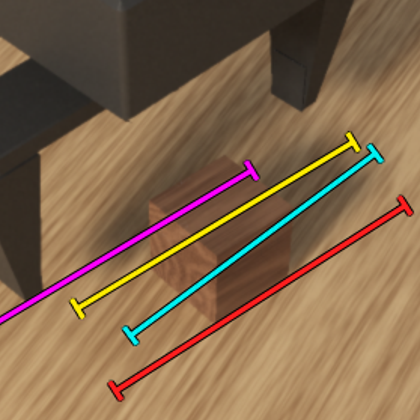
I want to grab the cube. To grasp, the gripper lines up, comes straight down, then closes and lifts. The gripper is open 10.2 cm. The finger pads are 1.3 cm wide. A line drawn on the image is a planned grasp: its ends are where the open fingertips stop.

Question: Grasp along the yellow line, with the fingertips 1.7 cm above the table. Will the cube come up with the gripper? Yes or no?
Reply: Yes
